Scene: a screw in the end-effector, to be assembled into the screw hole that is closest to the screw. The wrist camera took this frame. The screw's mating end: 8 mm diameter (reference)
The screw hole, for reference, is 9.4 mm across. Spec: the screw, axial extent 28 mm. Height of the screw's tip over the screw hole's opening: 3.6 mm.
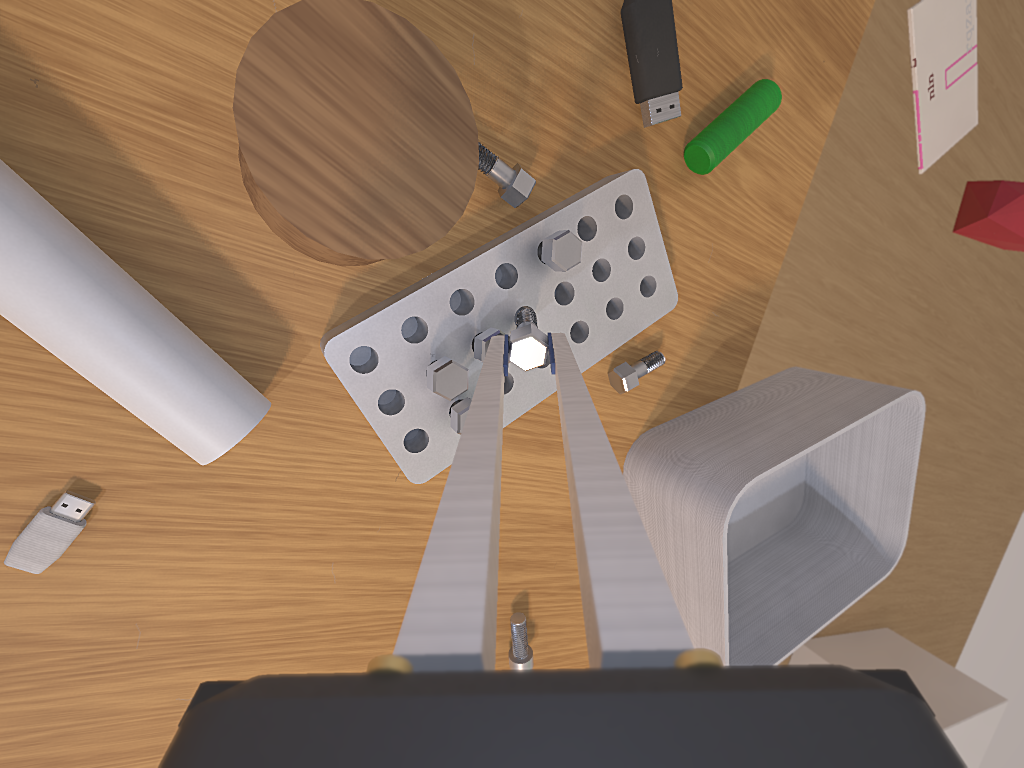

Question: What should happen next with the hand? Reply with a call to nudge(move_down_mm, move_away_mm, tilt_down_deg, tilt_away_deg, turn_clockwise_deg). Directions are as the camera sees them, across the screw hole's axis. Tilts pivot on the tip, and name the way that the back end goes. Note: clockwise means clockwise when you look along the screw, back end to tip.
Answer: nudge(0.2, 1.4, -24, 22, 0)
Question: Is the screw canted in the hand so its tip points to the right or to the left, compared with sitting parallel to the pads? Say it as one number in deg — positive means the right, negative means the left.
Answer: 0
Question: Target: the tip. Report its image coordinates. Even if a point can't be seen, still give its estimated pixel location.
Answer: (526, 317)
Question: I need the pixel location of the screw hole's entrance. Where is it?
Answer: (525, 318)
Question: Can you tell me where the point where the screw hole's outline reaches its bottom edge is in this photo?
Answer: (522, 330)
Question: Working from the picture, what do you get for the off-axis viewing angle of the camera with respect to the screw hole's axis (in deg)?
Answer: 29°
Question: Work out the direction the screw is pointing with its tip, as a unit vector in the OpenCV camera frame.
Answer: [0.01, -0.54, 0.84]
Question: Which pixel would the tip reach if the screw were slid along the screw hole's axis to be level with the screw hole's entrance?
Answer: (522, 317)
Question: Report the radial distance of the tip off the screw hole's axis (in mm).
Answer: 1.5 mm
